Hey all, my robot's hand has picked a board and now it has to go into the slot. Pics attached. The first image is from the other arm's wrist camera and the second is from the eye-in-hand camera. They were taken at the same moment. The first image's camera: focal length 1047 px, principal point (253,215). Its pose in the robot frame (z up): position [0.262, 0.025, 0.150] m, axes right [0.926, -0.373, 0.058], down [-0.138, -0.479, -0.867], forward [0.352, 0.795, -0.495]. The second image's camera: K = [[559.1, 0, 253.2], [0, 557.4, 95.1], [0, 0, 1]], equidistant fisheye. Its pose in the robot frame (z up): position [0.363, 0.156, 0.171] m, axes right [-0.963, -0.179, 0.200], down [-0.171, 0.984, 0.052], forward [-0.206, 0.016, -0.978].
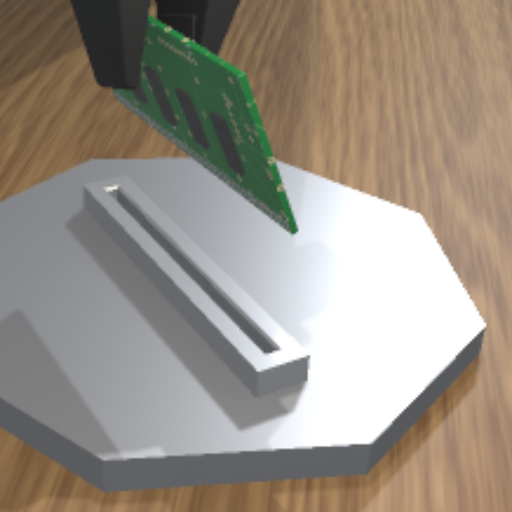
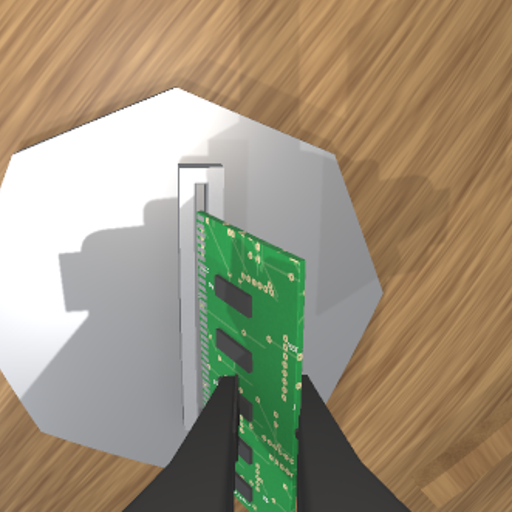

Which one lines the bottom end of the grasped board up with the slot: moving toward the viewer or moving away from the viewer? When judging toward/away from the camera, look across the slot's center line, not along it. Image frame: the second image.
Away

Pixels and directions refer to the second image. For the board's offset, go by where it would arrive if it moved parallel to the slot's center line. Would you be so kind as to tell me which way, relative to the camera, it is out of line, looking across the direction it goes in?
Toward the camera

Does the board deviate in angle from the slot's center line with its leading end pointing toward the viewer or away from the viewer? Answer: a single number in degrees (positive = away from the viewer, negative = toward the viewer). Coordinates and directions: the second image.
-5

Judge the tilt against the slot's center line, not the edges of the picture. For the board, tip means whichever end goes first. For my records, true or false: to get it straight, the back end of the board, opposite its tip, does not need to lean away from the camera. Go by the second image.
True

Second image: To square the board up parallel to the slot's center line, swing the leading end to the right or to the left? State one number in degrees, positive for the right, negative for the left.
21

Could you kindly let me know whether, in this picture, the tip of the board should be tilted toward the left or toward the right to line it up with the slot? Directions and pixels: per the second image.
The tip should be tilted toward the right.

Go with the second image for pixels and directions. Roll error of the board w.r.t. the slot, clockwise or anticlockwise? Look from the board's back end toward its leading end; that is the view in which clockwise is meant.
Anticlockwise

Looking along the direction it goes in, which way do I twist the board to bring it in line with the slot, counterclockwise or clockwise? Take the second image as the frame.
Twist it 2° clockwise.

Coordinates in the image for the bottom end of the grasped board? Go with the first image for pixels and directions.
(197,158)

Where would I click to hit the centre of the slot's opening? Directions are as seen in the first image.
(182,259)

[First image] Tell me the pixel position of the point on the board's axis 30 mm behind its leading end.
(154,49)

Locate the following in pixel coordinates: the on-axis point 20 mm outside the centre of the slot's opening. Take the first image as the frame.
(185,186)

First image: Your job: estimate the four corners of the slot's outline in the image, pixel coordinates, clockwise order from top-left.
(108,189), (118,187), (276,347), (264,350)

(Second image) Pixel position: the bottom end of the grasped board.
(203,354)

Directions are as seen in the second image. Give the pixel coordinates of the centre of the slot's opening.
(202,312)

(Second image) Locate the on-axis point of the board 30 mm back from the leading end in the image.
(270,411)

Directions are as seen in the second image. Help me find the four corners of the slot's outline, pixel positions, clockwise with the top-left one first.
(196,186), (206,186), (208,416), (199,416)

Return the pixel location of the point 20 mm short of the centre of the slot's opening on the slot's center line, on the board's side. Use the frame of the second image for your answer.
(210,342)

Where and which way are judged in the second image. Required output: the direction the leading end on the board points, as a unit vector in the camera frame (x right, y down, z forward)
[-0.55, -0.06, 0.83]

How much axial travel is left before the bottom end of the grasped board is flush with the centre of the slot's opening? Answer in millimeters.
27.0 mm

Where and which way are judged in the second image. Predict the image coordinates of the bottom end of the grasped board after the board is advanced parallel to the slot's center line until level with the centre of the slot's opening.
(193,311)

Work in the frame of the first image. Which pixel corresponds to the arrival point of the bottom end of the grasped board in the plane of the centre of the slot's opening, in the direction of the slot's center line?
(193,257)
